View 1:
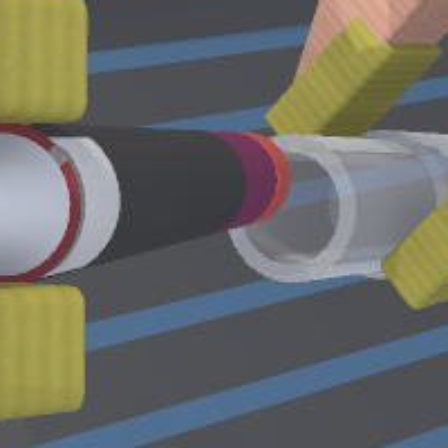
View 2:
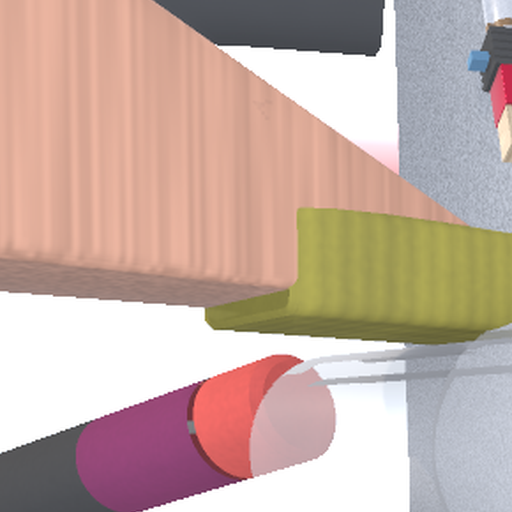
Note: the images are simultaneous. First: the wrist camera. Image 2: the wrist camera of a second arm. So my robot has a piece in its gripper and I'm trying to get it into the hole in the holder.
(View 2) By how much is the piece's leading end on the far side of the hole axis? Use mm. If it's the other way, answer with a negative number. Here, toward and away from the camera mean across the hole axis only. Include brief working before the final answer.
View 2: leading end at [300, 405], hole at [339, 451]
View 1: leading end at [247, 178], hole at [288, 208]
Let g be the gap along the axis, d the offset away from view 2's camera, and s the offset downward in view 2
s ≈ -5.1 mm
In view 2 it looks 4.0 mm out along the axis: 0.56 g - 0.83 d - 0.03 s = 4.0
In view 1 it looks 5.5 mm out along the axis: 0.48 g + 0.71 d - 0.52 s = 5.5
Solving: g = 6.4 mm, d = -0.3 mm
Answer: -0.3
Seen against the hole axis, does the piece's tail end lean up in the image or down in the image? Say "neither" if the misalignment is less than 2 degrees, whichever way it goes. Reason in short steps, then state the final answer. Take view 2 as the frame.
Leading end at [300, 405]
50 mm back along its center line: [16, 499]
If it were straight, that would be at [95, 416]
The difference has a component of 79.0 px down in the image
At about 7.47 px/mm, that's 79.0 / 7.47 = 10.6 mm
Its tail end leans asin(10.6 / 50) = 12° that way, so its leading end points up in the image
Answer: down
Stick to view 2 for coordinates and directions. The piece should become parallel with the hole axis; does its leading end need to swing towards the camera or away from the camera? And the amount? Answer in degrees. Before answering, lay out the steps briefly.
Leading end at [300, 405]
50 mm back along its center line: [16, 499]
If it were straight, that would be at [95, 416]
The difference has a component of 92.0 px towards the camera
At about 8.11 px/mm, that's 92.0 / 8.11 = 11.3 mm
Its tail end leans asin(11.3 / 50) = 13° that way, so its leading end points away from the camera
Answer: 13 degrees towards
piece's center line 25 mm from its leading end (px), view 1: [202, 182]
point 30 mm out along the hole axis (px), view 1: [169, 213]
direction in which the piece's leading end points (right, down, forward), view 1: [0.18, -0.04, 0.98]
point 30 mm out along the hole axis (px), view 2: [197, 452]
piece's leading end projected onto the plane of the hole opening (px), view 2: [334, 403]
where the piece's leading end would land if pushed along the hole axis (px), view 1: [270, 178]
